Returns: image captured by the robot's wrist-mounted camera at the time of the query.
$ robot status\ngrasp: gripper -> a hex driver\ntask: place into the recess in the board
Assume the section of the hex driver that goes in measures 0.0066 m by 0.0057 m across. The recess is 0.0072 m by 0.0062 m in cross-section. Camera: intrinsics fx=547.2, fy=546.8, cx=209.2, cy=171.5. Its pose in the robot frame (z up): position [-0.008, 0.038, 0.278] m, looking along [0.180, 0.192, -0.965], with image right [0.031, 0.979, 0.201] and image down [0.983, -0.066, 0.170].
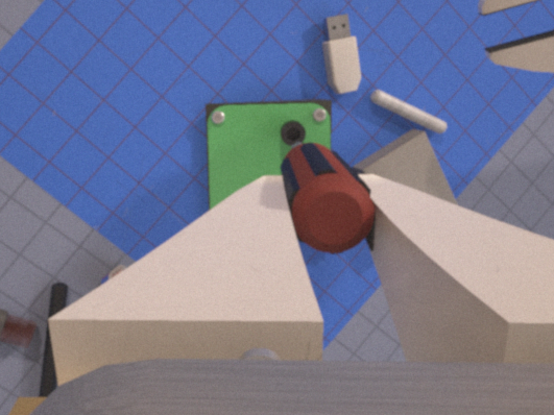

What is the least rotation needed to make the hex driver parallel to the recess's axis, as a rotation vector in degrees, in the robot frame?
[0, 0, 0]
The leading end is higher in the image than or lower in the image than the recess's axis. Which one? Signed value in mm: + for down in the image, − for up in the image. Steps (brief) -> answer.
Leading end at [298, 149], recess at [293, 134]
Gap along the axis ≈ 53.8 mm
Pushed straight in, it lands at [290, 134]
Its miss has a component of 0.1 px down in the image
Scale that way ≈ 2.04 px/mm
Offset = 0.1 / 2.04 = 0.0 mm
=> 0.0
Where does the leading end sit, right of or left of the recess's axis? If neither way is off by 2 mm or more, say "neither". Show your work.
Leading end at [298, 149], recess at [293, 134]
Gap along the axis ≈ 53.8 mm
Pushed straight in, it lands at [290, 134]
Its miss has a component of 2.9 px left
Scale that way ≈ 2.06 px/mm
Offset = 2.9 / 2.06 = 1.4 mm
=> neither
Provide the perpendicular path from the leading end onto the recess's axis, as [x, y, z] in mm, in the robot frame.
[0.0, 1.4, 0.4]
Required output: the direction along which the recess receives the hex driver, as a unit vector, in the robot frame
[0.00, 0.28, -0.96]
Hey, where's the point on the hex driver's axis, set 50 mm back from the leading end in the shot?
[311, 174]
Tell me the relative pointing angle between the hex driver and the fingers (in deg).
7°
